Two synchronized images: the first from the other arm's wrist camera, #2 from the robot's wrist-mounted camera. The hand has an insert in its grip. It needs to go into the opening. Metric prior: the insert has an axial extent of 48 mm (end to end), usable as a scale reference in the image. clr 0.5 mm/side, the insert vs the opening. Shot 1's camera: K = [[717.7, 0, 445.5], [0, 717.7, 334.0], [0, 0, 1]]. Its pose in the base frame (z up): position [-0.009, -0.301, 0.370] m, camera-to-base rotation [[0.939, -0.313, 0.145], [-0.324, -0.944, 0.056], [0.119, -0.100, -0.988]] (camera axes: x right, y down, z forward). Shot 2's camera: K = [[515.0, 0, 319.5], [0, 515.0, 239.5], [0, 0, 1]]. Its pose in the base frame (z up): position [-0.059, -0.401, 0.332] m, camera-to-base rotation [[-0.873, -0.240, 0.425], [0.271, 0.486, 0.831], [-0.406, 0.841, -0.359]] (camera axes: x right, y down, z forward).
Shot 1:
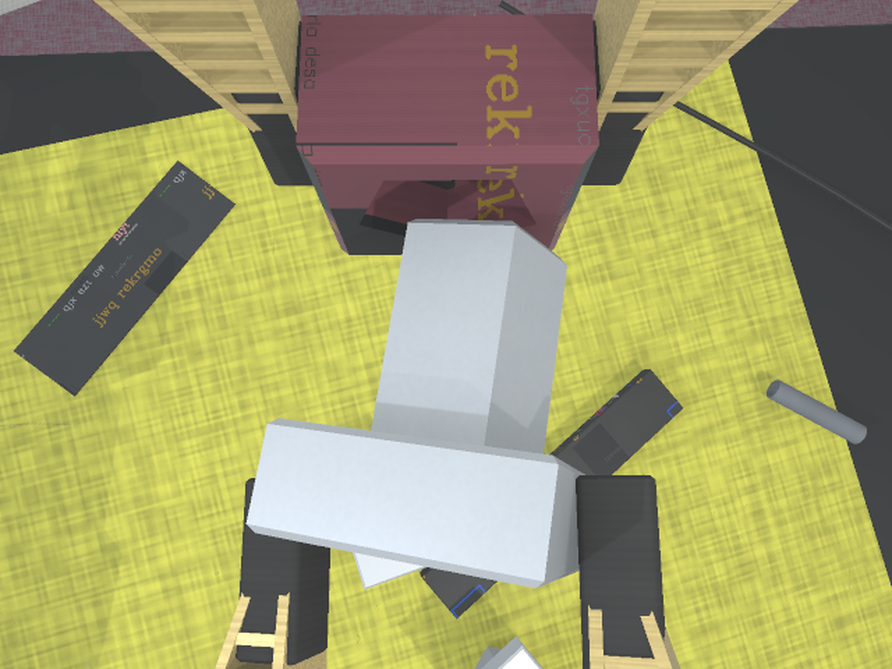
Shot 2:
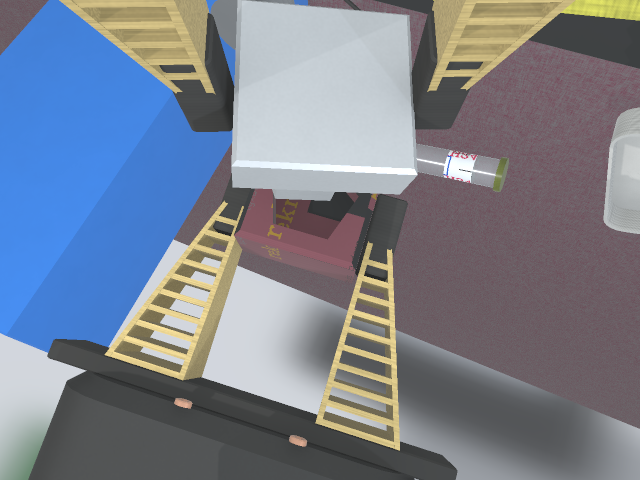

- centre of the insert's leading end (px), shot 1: [481, 245]
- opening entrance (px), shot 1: [447, 213]
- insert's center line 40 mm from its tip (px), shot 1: [442, 498]
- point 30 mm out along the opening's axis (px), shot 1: [448, 413]
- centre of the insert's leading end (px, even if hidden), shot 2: [302, 165]
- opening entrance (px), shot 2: [311, 195]
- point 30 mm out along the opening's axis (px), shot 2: [309, 152]
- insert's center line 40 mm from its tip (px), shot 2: [321, 101]
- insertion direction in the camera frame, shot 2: [0.01, 0.28, 0.96]
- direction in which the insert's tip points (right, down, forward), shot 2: [-0.14, 0.23, 0.96]
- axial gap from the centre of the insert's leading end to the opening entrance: 2.1 mm
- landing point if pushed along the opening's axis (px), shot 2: [302, 168]
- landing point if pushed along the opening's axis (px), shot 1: [481, 232]
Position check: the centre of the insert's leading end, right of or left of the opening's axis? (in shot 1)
right
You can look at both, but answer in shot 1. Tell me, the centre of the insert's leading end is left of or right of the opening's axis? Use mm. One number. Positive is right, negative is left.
5.2
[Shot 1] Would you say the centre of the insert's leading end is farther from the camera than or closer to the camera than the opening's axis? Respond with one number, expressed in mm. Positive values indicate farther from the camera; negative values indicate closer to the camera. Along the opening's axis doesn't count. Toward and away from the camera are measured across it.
8.0
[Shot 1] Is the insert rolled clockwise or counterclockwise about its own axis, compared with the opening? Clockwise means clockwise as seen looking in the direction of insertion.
counterclockwise
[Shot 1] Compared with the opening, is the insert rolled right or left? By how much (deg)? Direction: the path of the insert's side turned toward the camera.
left, 17°
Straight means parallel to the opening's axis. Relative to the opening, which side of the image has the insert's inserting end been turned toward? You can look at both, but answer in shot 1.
Right
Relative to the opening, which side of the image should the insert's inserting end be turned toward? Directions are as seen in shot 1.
Left
